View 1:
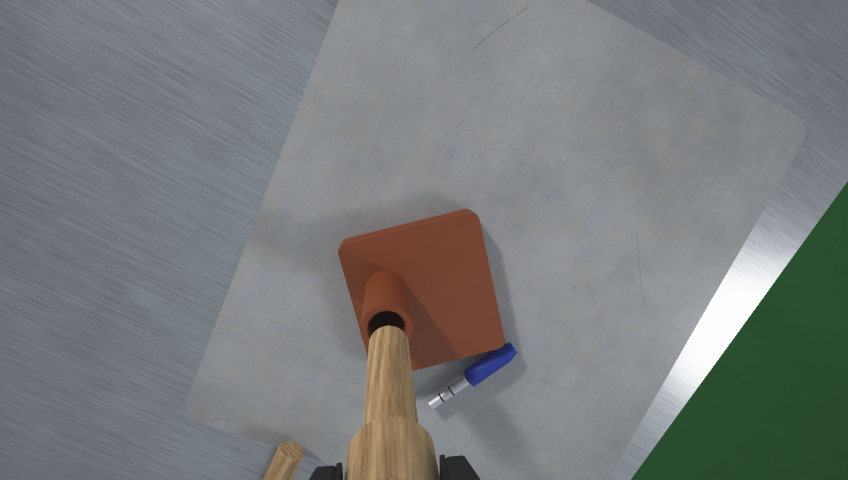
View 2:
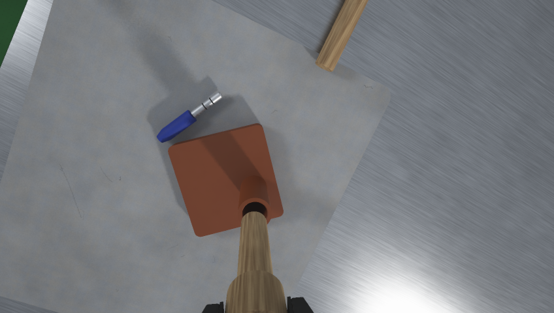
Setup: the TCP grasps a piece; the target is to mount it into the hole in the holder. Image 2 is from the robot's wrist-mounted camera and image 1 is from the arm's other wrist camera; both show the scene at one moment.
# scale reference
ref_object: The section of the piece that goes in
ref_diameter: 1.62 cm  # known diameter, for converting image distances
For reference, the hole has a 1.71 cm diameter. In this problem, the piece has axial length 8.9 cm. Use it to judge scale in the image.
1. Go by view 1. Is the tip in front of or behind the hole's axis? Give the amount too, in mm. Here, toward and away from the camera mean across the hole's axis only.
0 mm
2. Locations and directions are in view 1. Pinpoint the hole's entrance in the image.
[386, 329]
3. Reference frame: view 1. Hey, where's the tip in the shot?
[388, 343]
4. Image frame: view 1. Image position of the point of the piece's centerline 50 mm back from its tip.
[390, 415]
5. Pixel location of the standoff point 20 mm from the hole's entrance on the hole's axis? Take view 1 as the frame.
[386, 350]
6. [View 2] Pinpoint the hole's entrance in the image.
[254, 213]
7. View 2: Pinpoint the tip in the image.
[253, 222]
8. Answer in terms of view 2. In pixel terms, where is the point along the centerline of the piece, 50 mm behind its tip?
[255, 270]
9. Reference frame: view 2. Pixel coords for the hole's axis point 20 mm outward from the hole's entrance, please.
[255, 227]
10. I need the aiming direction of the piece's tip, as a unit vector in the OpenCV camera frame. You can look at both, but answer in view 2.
[-0.08, -0.21, 0.97]
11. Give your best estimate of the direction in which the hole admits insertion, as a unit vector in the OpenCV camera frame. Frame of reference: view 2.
[-0.08, -0.21, 0.97]
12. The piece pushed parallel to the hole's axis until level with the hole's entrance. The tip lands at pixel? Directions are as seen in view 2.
[253, 214]
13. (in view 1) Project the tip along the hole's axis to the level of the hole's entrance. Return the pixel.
[388, 329]
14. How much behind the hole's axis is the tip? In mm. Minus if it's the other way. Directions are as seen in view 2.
0
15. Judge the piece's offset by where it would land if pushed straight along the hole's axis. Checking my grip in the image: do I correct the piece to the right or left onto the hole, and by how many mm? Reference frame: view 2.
Right, 1 mm
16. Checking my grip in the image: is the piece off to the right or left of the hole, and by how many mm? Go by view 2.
Left, 1 mm
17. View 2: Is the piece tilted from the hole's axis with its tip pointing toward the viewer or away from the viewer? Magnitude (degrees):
0°
